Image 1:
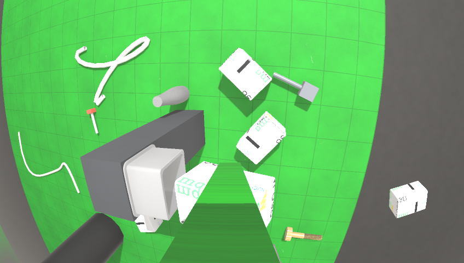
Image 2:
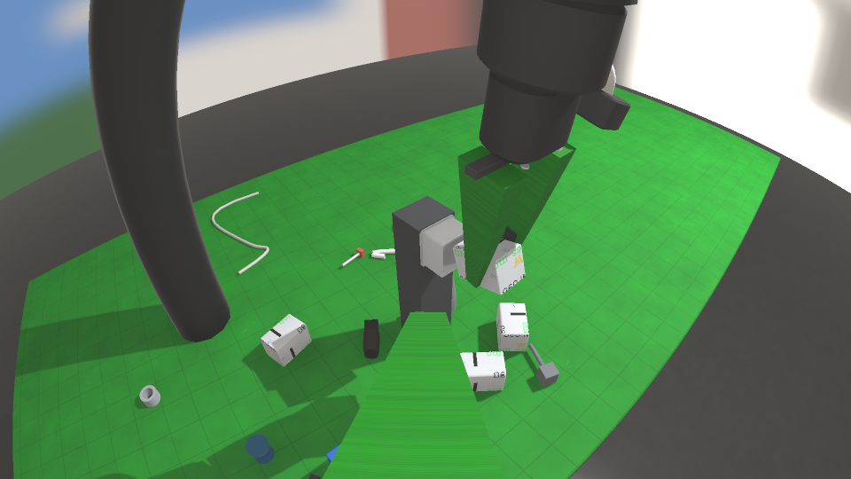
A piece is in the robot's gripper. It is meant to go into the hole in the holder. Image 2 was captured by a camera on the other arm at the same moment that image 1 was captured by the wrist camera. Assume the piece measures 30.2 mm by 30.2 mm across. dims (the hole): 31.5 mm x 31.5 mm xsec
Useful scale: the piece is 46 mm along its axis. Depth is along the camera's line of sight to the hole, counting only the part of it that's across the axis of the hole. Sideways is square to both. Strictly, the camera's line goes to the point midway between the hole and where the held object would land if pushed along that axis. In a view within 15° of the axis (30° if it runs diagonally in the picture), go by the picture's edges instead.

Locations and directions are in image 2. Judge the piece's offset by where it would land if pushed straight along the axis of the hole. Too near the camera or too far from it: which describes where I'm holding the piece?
Too near the camera.
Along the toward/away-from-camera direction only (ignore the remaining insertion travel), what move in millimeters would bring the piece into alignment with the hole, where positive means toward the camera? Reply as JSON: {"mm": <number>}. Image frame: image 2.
{"mm": -5.2}
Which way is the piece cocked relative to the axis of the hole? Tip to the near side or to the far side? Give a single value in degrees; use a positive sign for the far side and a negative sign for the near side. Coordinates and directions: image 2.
13.5
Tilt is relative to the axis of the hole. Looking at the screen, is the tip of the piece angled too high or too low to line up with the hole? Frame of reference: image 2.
Too low
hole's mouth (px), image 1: [175, 183]
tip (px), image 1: [192, 191]
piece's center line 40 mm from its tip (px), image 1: [254, 210]
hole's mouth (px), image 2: [456, 253]
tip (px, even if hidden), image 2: [469, 254]
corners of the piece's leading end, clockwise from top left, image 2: [452, 247], [478, 231], [484, 261], [459, 278]
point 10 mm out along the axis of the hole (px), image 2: [465, 259]
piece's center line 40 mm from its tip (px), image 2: [505, 267]
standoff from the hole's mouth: 14.0 mm
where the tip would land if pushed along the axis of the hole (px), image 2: [457, 246]
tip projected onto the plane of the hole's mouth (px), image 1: [171, 189]
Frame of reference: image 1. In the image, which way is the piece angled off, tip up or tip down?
Tip up
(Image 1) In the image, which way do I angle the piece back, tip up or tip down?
Tip down
